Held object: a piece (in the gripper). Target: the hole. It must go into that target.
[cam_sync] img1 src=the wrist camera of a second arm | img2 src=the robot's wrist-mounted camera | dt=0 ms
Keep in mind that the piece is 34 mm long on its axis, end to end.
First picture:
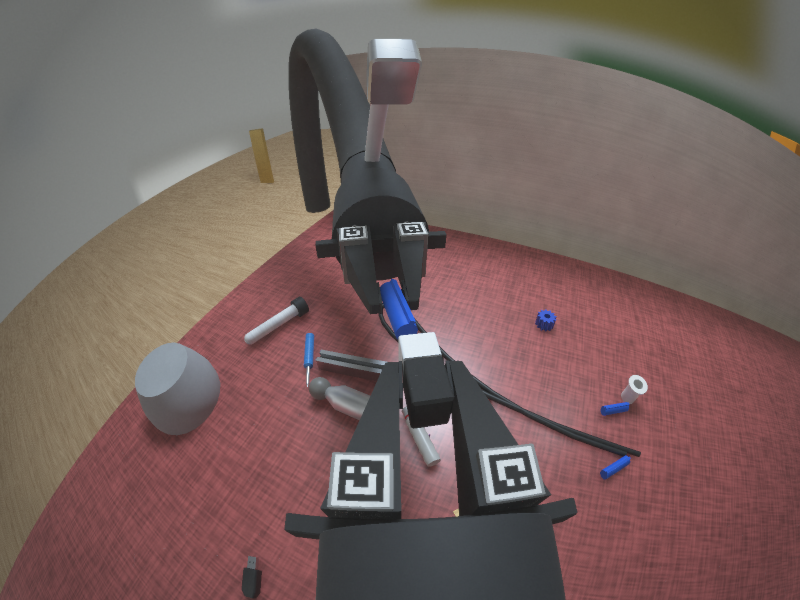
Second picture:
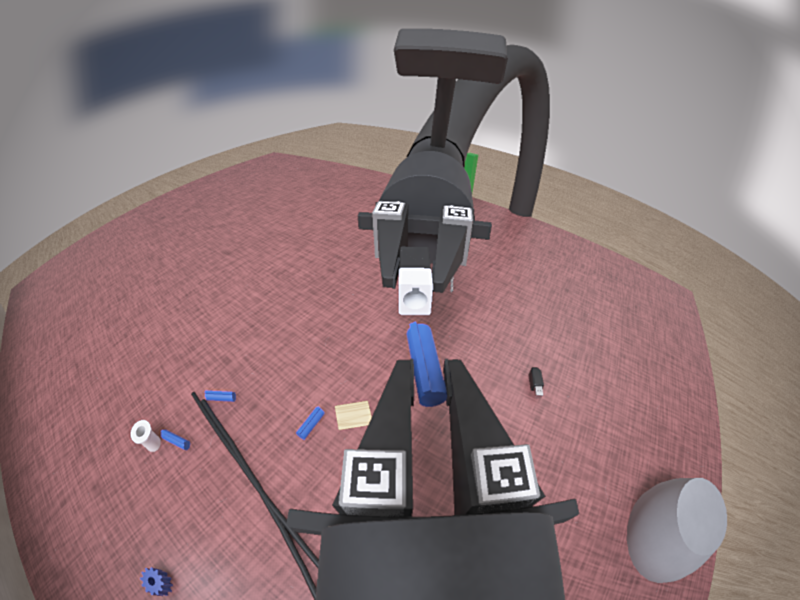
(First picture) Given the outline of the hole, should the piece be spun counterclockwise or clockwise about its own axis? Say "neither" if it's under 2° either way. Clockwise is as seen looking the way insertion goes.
Clockwise

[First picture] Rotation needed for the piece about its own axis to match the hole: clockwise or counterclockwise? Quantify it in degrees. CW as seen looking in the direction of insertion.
Clockwise, 24°

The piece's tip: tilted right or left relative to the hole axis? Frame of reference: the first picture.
Right

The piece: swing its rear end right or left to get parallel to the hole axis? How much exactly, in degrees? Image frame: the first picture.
Right, 8°

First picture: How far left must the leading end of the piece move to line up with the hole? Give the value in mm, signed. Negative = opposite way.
-2

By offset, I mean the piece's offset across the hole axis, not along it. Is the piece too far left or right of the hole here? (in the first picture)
left

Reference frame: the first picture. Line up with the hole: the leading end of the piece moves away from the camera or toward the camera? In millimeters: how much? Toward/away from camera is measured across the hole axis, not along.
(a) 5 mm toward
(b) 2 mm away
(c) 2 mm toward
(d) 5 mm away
a

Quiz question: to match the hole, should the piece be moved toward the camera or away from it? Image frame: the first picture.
Toward it

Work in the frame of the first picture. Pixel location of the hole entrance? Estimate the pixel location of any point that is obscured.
[416, 349]

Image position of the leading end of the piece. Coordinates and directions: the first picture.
[406, 332]

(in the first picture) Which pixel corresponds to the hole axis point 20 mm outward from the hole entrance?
[408, 317]

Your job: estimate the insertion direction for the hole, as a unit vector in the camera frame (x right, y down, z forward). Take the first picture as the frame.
[0.15, 0.65, -0.75]

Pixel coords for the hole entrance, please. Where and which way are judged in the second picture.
[415, 299]

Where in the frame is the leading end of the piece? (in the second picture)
[418, 332]

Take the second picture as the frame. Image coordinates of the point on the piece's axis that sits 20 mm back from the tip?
[426, 369]

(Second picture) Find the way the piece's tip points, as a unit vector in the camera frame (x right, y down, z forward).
[-0.13, -0.67, 0.73]

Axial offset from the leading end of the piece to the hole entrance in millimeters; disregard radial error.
16 mm

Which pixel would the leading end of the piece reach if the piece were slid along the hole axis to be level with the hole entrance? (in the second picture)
[418, 308]

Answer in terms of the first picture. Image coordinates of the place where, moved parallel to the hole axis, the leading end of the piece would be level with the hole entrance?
[412, 357]

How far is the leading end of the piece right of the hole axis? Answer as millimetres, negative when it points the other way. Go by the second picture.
1

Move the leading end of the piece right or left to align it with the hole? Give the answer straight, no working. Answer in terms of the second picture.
Left
